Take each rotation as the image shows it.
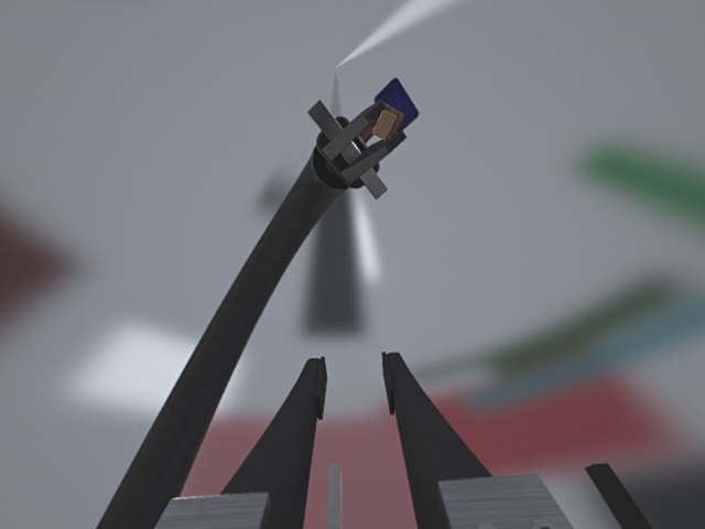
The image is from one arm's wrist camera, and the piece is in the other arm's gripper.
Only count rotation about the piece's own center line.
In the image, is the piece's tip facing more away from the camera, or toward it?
toward
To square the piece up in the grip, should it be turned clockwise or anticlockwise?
clockwise
